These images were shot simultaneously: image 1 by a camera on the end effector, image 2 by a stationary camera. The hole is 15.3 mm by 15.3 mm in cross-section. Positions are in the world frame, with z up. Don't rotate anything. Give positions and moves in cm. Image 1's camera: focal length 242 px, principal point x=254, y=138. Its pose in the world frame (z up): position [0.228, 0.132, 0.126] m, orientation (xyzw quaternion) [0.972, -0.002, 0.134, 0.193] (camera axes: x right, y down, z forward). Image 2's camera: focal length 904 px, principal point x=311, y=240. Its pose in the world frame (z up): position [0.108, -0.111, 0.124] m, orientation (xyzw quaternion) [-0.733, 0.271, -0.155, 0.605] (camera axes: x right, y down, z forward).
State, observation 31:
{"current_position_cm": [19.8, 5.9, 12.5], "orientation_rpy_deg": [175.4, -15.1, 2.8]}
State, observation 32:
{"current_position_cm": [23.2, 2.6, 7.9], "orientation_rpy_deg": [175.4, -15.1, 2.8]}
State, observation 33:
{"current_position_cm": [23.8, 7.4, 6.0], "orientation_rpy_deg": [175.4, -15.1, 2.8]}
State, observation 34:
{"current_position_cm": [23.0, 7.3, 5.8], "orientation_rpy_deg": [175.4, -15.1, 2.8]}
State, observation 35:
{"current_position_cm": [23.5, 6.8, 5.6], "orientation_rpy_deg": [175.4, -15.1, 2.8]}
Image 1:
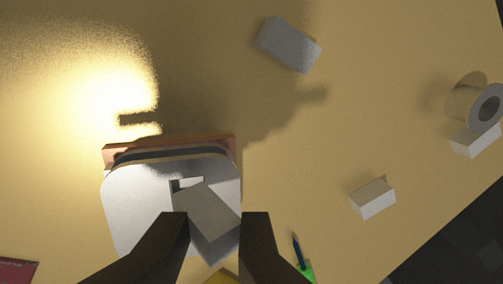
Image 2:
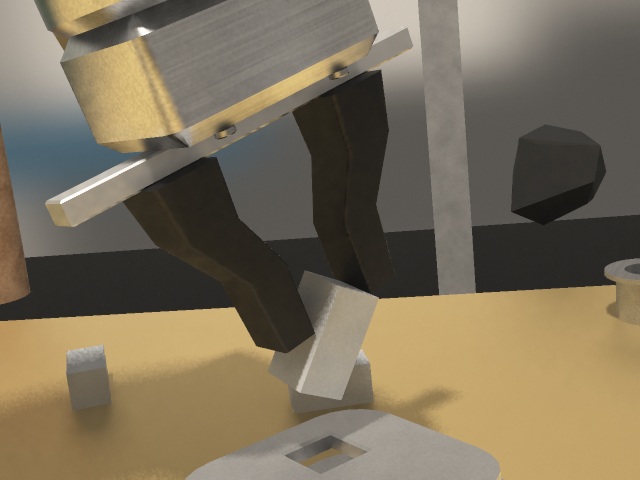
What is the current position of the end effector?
[23.5, 6.8, 5.6]

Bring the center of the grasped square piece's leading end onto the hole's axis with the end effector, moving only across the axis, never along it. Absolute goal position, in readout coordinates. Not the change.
[23.5, 6.1, 5.6]

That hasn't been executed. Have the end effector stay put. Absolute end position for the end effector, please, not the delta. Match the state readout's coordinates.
[23.5, 6.8, 5.6]

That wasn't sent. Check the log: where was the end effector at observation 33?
[23.8, 7.4, 6.0]
